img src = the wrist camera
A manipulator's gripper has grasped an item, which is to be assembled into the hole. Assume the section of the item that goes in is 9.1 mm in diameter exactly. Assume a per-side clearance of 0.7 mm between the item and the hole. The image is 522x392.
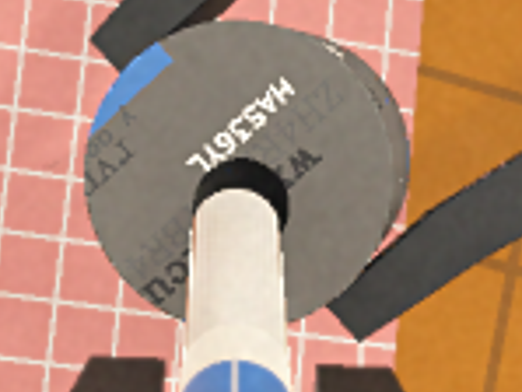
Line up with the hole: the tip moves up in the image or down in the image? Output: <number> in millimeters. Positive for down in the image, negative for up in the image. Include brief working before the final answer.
Tip at [235, 228], hole at [241, 206]
Gap along the axis ≈ 5.6 mm
Pushed straight in, it lands at [242, 224]
Its miss has a component of 17.9 px down in the image
Scale that way ≈ 9.33 px/mm
Offset = 17.9 / 9.33 = 1.9 mm
Answer: -1.9
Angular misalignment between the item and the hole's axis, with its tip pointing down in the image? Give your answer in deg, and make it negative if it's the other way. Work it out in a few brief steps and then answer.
Tip at [235, 228]
30 mm back along its center line: [235, 325]
If it were straight, that would be at [190, 253]
The difference has a component of 72.0 px down in the image
At about 11.15 px/mm, that's 72.0 / 11.15 = 6.5 mm
Its tail end leans asin(6.5 / 30) = 13° that way, so its tip points up in the image
Answer: -13
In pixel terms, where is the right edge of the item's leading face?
[274, 227]
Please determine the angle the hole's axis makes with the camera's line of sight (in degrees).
8 degrees
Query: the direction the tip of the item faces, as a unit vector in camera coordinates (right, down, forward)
[0.00, -0.32, 0.95]
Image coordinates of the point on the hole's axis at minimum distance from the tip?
[234, 210]
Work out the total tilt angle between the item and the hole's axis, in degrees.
15 degrees
